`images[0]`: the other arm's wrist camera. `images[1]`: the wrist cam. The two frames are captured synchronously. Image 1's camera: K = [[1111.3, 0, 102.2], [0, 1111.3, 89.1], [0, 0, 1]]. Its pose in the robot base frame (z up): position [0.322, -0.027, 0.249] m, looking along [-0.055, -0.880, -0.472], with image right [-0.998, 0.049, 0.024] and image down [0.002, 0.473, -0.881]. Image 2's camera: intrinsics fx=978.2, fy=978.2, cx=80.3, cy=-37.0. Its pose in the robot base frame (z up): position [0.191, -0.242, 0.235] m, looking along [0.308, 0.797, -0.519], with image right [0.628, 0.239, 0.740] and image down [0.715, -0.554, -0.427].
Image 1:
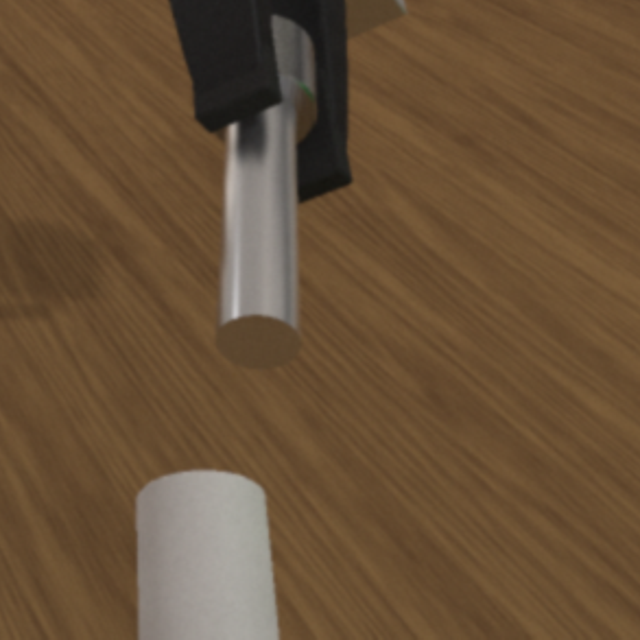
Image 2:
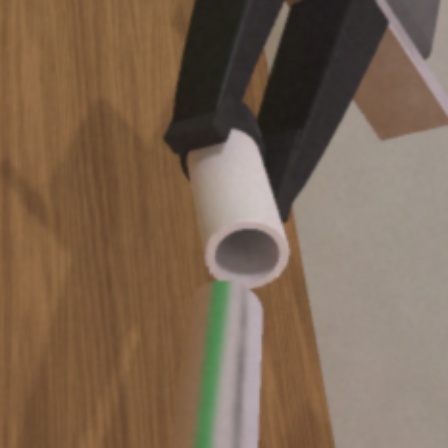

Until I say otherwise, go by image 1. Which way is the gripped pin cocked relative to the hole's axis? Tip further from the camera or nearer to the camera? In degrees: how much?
10 degrees nearer

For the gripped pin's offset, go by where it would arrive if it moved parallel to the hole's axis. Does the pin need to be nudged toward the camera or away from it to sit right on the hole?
Toward it

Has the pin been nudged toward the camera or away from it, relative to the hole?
Away from it

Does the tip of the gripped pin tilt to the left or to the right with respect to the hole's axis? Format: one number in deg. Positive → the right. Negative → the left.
-6

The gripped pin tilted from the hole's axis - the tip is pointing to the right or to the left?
left
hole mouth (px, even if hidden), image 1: (200, 496)
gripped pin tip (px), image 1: (257, 342)
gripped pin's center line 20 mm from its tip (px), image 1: (259, 236)
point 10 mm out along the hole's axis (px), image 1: (195, 418)
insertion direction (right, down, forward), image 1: [0.00, 0.74, -0.67]
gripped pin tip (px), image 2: (225, 310)
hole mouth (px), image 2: (247, 255)
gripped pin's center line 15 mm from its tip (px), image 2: (219, 379)
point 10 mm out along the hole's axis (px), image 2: (256, 291)
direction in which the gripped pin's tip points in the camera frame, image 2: [0.20, -0.34, 0.92]
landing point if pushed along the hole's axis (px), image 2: (209, 227)
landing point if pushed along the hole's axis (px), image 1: (274, 503)
